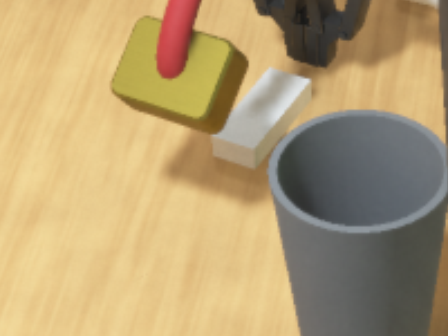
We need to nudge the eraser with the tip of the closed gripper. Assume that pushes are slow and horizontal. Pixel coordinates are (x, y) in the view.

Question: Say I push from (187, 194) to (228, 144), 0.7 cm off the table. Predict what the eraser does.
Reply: It slides along with almost no turn.
